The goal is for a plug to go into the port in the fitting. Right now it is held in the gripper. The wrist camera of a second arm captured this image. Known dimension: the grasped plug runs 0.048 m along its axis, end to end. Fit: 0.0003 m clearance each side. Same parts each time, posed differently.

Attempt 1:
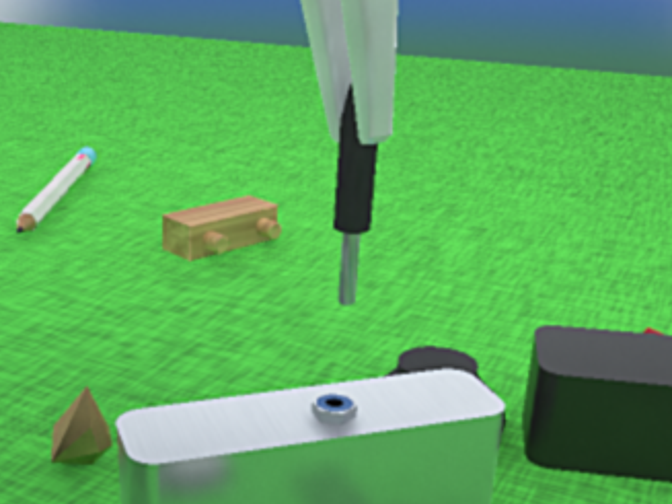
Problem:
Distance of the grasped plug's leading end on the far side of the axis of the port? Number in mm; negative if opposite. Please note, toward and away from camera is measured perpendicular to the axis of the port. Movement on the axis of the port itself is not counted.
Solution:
0.6

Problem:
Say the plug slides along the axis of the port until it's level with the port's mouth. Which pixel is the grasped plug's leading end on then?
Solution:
x=340, y=402

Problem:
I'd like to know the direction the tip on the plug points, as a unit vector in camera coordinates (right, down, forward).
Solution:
[-0.02, 0.88, 0.47]

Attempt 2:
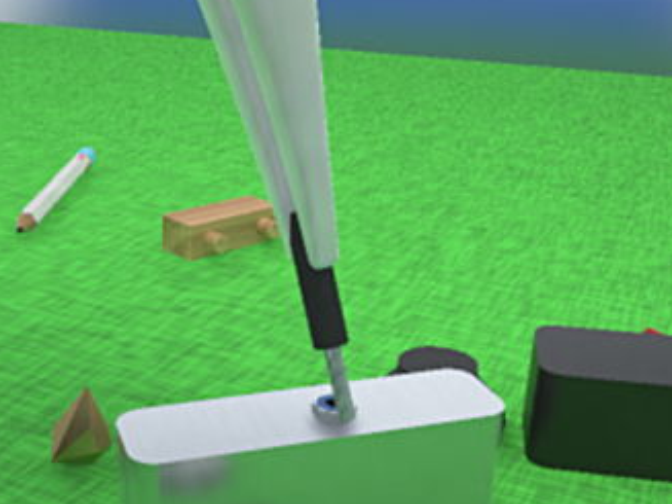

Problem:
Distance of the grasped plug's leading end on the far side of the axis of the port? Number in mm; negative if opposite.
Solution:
-8.8

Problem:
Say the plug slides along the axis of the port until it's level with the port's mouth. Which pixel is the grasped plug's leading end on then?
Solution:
x=347, y=421

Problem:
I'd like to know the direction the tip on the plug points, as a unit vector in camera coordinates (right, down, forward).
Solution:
[0.23, 0.94, 0.24]

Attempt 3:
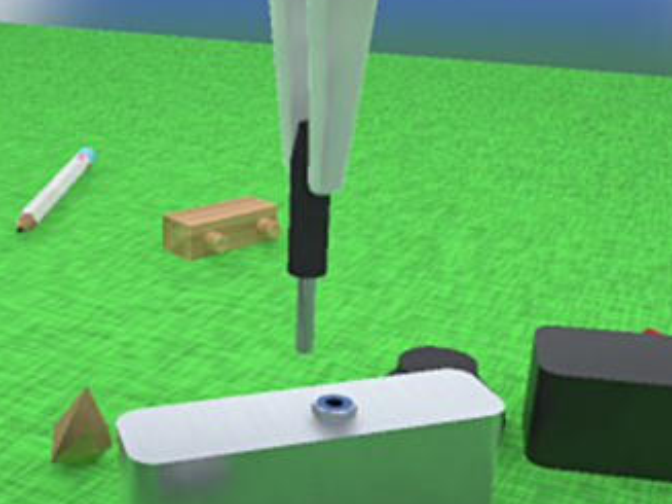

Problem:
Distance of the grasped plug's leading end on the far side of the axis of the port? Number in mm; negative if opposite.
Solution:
-16.4

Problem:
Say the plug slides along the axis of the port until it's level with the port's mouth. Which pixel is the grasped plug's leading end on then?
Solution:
x=300, y=435

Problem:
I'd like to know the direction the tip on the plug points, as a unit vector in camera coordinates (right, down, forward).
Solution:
[-0.01, 0.90, 0.43]

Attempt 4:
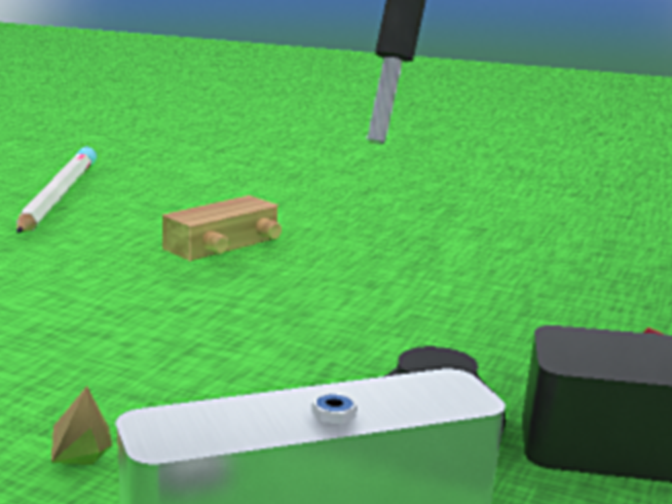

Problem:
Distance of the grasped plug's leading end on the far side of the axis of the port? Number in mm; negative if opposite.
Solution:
1.7

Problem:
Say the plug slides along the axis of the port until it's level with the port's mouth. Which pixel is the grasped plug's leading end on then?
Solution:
x=358, y=401

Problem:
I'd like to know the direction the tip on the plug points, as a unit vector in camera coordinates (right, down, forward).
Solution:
[-0.20, 0.97, 0.13]

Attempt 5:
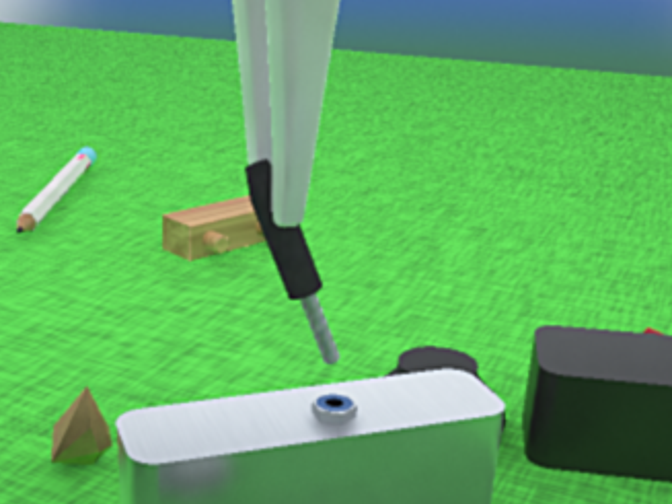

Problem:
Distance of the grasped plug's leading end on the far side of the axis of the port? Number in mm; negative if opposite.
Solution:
-2.7

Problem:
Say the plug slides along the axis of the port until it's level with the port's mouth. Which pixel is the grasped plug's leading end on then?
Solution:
x=330, y=408

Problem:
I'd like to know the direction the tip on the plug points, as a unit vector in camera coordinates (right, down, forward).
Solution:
[0.37, 0.86, 0.36]

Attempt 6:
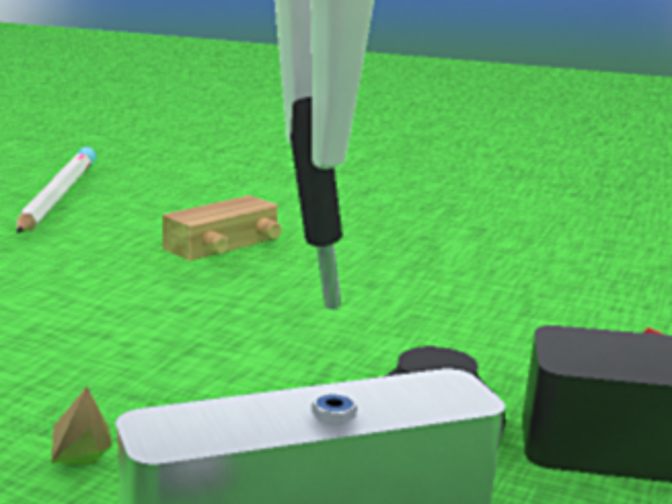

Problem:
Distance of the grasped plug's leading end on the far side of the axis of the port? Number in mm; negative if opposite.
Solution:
-0.6

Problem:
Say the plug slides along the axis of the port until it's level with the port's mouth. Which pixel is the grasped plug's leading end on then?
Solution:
x=328, y=403

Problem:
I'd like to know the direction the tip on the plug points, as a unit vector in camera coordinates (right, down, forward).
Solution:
[0.17, 0.80, 0.58]

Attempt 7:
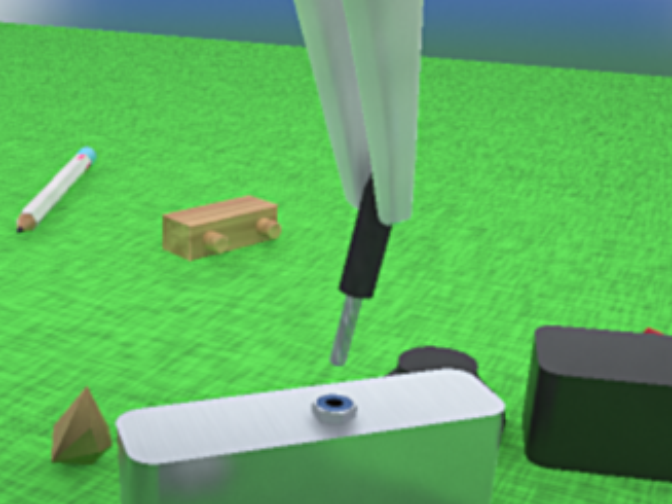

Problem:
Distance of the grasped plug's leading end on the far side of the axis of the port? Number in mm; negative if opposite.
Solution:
1.6

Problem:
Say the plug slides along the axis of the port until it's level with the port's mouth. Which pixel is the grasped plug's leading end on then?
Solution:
x=334, y=399

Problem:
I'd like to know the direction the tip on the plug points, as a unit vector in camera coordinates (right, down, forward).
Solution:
[-0.20, 0.90, 0.39]

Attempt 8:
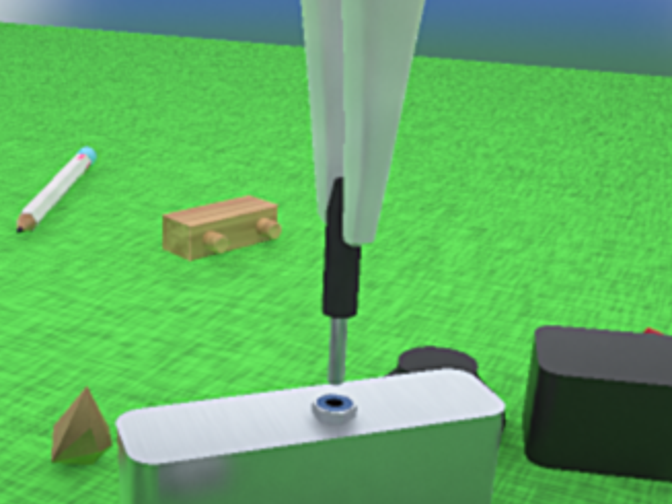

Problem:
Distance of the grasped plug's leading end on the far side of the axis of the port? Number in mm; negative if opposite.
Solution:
0.0

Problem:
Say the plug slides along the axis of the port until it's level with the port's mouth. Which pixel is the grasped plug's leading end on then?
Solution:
x=334, y=402

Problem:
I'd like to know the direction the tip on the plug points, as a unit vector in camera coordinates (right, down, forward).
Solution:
[-0.01, 0.90, 0.43]
